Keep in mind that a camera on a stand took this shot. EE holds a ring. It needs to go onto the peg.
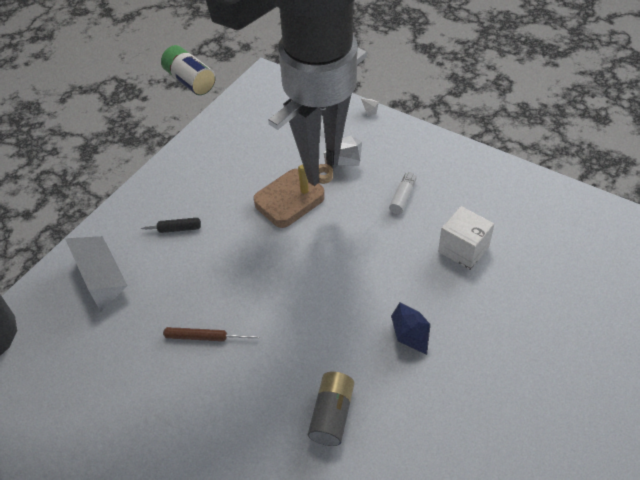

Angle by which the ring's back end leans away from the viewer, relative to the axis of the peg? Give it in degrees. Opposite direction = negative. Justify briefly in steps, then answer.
If it were straight, the ring would be seen about 43° from end-on
It's seen about 41° from end-on
Its back end leans 43 - 41 = 2° toward the viewer, so its bottom points away from the viewer
Final answer: -2
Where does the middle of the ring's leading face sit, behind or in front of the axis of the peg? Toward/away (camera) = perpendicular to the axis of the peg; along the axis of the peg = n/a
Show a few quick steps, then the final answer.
Bottom at [323, 176], peg at [302, 166]
Gap along the axis ≈ 6.8 mm
Pushed straight on, it lands at [323, 181]
Its miss has a component of 17.0 px toward the viewer
Scale that way ≈ 0.79 px/mm
Offset = 17.0 / 0.79 = 21.5 mm
Final answer: In front
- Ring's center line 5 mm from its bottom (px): [323, 173]
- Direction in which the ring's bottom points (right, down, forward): [0.03, 0.58, 0.82]
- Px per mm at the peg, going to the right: 1.1
